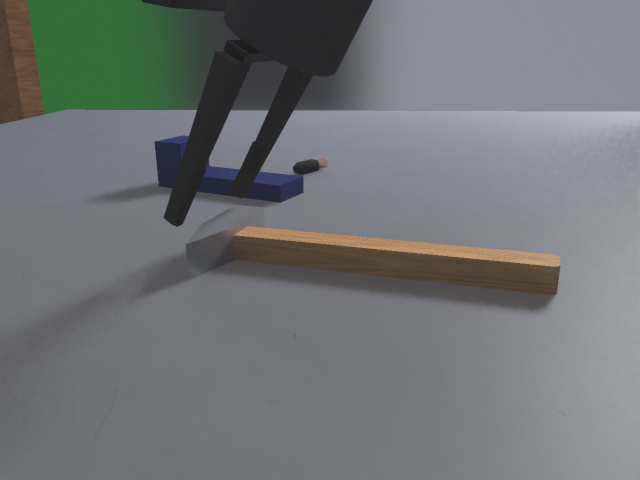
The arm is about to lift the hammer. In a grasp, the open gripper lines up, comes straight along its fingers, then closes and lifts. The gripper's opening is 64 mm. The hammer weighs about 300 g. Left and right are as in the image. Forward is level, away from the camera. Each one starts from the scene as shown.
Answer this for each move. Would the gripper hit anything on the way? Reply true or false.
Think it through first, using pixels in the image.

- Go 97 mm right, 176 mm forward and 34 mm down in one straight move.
Path of the gripper's tip: (208, 206) to (347, 189)
Height above the table: 31 mm to -3 mm
After 42 mm, a finger hits the hammer at (224, 218).
Answer: true

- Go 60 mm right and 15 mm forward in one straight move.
Path of the gripper's tip: (208, 206) to (301, 199)
Height above the table: 31 mm to 31 mm
Nothing is in the way.
Answer: false

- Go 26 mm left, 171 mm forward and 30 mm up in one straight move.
Path of the gripper's tip: (208, 206) to (209, 123)
Height above the table: 31 mm to 61 mm
Nothing is in the way.
Answer: false

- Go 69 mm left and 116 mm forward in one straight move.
Path of the gripper's tip: (208, 206) to (149, 169)
Height above the table: 31 mm to 31 mm
Nothing is in the way.
Answer: false
